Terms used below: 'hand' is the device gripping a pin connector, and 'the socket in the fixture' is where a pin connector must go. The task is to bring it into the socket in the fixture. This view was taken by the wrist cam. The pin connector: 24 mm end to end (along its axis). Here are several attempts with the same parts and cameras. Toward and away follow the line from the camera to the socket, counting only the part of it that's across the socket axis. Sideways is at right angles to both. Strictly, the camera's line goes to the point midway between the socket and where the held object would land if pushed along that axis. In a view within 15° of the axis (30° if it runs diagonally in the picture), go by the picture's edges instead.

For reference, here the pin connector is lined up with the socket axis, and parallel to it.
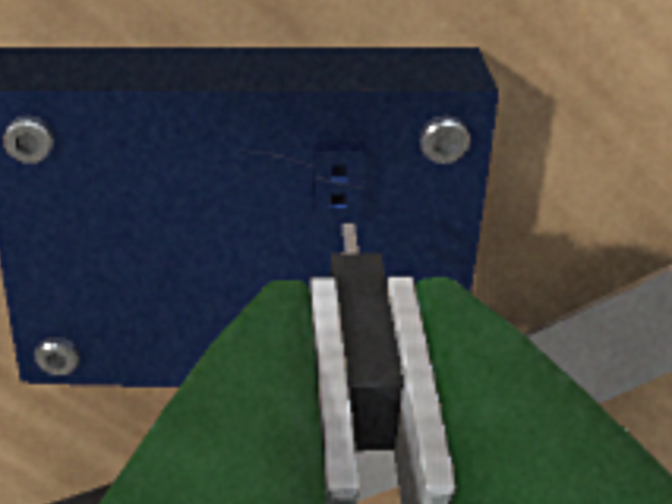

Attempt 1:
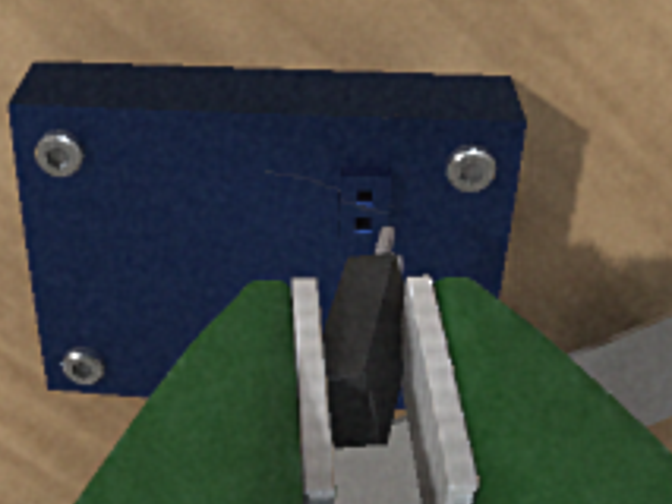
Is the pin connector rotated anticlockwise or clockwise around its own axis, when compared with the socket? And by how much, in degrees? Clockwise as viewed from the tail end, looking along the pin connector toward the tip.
anticlockwise, 18.4°
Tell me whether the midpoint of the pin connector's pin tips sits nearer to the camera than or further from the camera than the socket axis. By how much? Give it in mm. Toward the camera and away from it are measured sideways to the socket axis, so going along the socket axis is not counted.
nearer, 1.8 mm
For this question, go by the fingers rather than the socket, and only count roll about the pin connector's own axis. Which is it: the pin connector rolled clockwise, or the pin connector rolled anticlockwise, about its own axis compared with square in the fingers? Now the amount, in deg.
anticlockwise, 18.2°
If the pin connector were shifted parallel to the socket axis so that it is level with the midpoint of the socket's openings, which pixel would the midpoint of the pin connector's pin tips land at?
(388, 195)

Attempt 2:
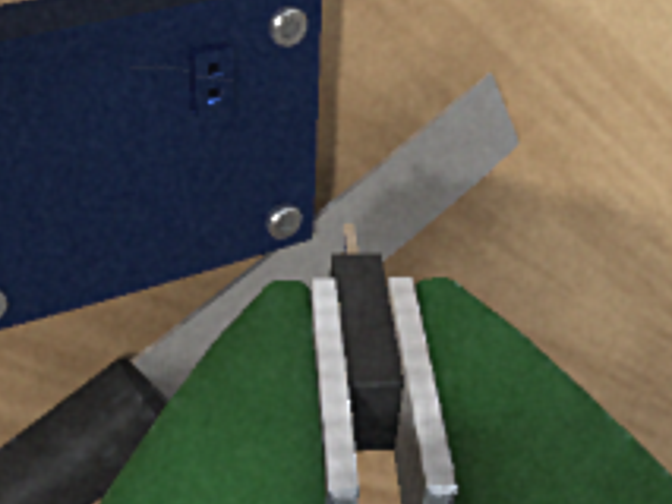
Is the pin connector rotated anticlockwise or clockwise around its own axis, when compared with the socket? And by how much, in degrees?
0.0°
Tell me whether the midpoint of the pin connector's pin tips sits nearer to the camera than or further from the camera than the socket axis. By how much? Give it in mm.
nearer, 2.0 mm
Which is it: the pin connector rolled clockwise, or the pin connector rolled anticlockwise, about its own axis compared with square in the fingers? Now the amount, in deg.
0.0°
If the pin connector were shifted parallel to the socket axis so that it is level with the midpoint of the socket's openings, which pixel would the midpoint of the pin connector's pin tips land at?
(191, 87)

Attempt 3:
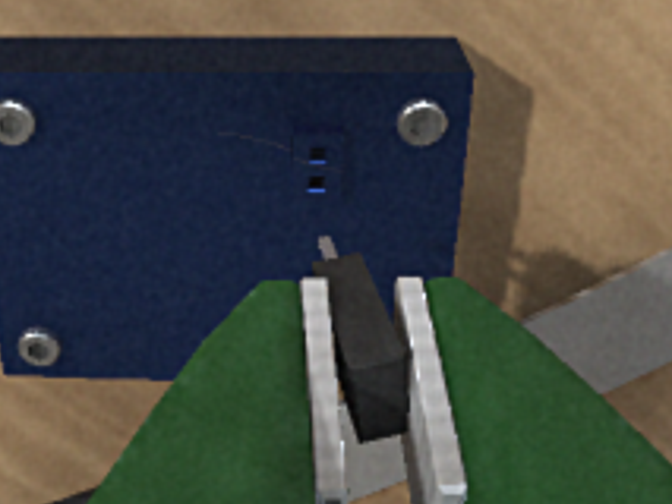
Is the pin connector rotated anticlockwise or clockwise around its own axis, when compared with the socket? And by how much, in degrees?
anticlockwise, 9.2°
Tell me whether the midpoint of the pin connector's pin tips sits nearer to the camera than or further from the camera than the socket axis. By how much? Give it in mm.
further, 3.2 mm
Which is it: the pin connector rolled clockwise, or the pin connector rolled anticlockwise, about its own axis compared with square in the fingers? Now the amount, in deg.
anticlockwise, 9.4°
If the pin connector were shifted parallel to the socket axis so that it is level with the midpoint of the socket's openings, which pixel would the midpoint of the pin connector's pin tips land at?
(319, 195)

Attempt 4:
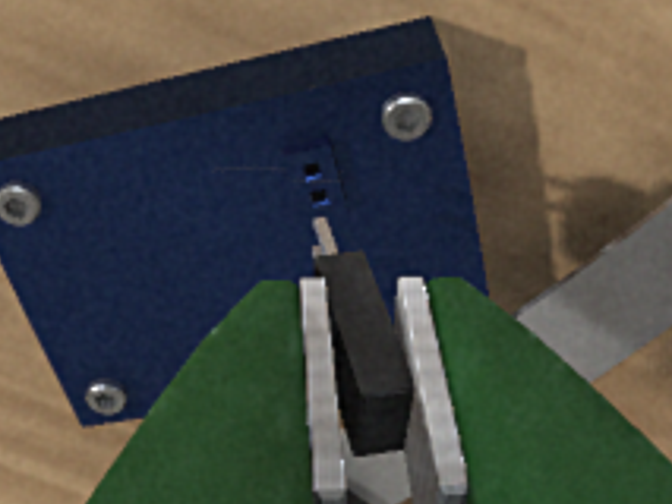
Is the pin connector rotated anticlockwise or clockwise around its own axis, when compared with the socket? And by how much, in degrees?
clockwise, 14.8°
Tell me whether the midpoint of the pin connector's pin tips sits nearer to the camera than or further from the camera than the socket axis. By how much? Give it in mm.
nearer, 1.6 mm
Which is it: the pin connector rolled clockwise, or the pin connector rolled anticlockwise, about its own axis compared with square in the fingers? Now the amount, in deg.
clockwise, 0.4°
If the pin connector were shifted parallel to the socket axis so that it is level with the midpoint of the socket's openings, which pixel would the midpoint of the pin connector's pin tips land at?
(312, 172)

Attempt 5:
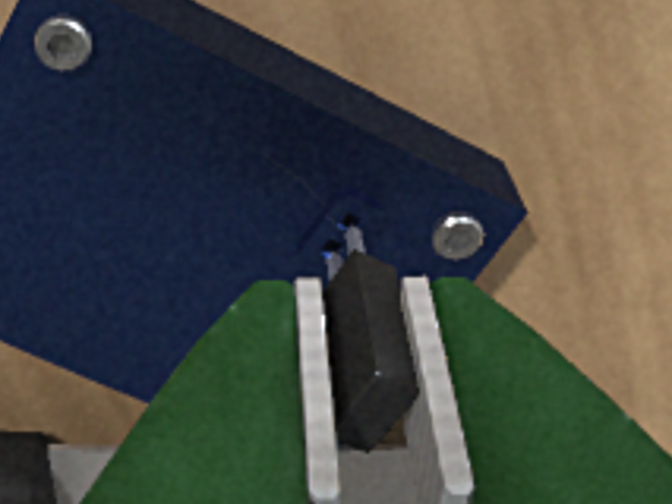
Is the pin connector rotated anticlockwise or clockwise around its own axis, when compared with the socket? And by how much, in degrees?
0.0°
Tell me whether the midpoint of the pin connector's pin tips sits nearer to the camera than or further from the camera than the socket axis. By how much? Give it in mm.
0.0 mm
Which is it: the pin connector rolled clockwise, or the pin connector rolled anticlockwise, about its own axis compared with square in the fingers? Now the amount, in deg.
clockwise, 29.4°
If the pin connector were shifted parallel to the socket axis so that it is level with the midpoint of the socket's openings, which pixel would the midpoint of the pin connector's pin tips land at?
(341, 236)

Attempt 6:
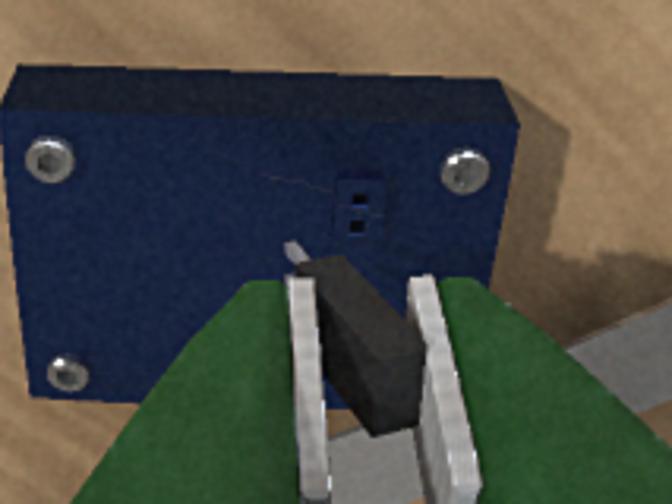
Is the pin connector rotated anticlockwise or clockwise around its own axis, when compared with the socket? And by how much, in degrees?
anticlockwise, 1.9°
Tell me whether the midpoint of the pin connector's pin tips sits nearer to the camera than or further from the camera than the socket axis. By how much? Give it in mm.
nearer, 2.0 mm
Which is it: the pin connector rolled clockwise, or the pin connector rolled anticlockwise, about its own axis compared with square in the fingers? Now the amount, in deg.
anticlockwise, 1.6°
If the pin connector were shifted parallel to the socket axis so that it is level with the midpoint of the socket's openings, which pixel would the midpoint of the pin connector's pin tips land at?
(286, 207)

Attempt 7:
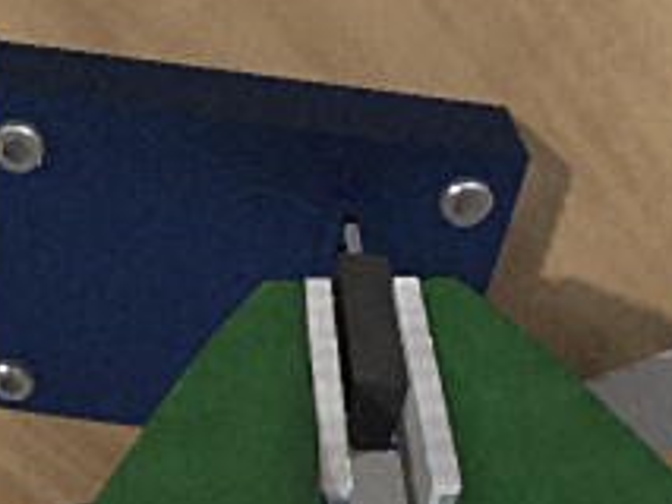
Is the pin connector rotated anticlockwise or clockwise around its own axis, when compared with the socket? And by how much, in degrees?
0.0°
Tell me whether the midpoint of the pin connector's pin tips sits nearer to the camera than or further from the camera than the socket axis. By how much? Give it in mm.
further, 0.1 mm
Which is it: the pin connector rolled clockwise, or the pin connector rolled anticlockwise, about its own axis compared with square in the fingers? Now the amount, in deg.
clockwise, 8.3°
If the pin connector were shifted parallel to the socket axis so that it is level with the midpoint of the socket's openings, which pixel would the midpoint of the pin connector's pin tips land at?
(346, 239)
